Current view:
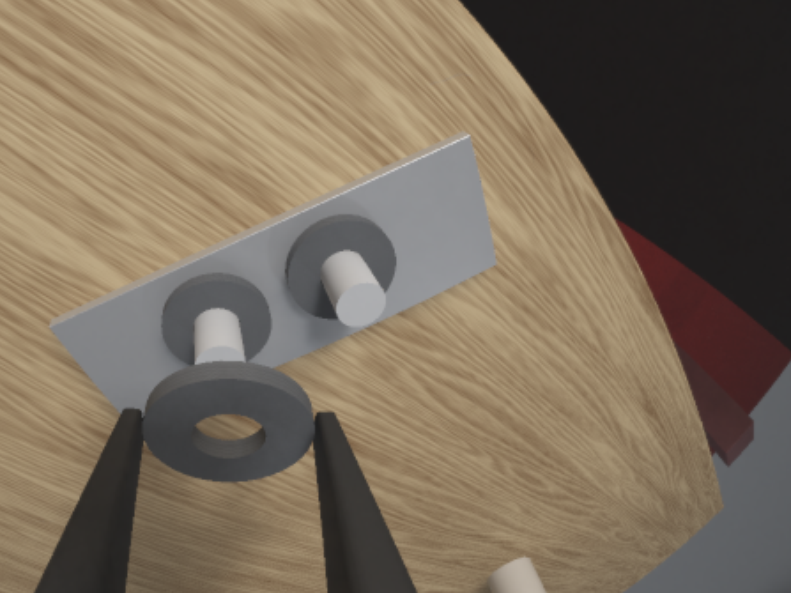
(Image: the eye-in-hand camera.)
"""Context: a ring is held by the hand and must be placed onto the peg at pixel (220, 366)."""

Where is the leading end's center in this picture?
(228, 418)
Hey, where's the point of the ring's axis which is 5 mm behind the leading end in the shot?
(228, 433)
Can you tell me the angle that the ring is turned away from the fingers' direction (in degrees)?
0 degrees
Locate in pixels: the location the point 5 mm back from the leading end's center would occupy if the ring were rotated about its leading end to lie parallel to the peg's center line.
(230, 432)
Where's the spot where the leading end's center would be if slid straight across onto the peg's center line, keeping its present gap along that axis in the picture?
(230, 464)
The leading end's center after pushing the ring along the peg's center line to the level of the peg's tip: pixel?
(218, 321)
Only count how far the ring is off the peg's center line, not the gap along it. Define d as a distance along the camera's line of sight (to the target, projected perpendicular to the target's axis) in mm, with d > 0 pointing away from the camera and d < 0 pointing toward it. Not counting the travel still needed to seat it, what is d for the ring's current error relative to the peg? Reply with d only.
-20.0
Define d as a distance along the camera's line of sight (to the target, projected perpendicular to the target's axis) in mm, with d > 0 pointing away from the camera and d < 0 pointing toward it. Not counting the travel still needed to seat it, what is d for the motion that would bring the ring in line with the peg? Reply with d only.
20.0
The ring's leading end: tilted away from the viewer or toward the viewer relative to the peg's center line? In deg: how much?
toward, 4 degrees
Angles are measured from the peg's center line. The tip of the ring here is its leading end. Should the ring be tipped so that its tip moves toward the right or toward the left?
Its tip should move toward the left.
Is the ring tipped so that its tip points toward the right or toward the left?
Its tip points toward the right.
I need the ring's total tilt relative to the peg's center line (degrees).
7 degrees
